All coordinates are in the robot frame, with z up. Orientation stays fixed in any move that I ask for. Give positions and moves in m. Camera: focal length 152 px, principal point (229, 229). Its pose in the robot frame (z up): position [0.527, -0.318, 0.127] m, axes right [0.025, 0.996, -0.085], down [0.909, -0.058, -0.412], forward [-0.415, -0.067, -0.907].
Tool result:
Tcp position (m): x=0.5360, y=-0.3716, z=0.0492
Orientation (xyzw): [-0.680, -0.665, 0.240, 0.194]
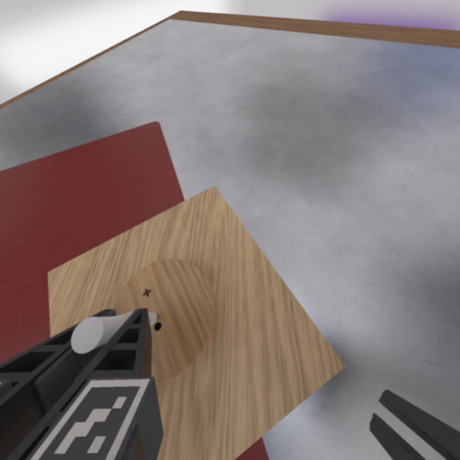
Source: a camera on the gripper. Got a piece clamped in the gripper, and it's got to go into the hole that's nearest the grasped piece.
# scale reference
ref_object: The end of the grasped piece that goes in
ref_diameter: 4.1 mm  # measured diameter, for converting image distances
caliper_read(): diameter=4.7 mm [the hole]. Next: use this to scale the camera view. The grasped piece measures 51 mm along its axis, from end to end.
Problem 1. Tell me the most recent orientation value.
[-0.680, -0.665, 0.240, 0.194]
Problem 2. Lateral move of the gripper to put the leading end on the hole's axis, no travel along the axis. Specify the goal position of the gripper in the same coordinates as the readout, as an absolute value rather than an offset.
x=0.5413, y=-0.3716, z=0.0492
